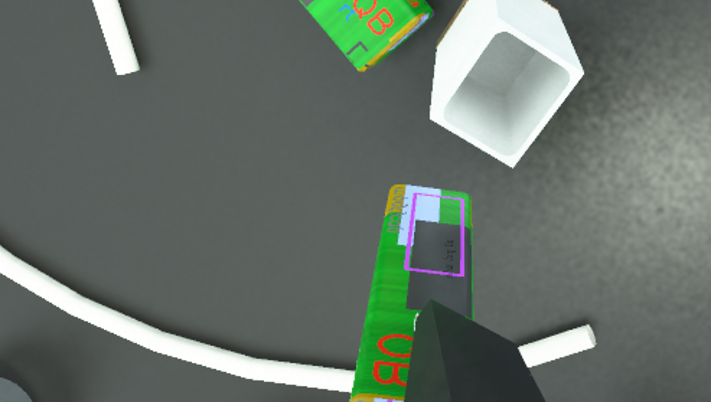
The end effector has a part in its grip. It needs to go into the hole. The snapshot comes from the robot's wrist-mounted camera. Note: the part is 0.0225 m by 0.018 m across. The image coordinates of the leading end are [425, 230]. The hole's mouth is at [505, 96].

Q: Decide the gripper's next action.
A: Roll the part 25° clockwise, as seen from its back end. Shift the part 17.4 mm right and 30.5 mm closer to the camera. Then guide it straight in.
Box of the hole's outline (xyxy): [438, 26, 575, 160]
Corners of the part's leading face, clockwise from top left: [394, 185], [468, 194], [455, 273], [384, 265]
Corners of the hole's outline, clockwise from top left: [500, 26], [575, 75], [511, 160], [438, 116]
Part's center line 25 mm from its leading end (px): [419, 297]
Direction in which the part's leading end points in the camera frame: [0.00, -0.43, 0.90]
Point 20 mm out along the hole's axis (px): [511, 134]
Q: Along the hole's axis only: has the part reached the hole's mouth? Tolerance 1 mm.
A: No
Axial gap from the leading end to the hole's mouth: 3.7 mm
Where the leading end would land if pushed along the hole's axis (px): [426, 222]
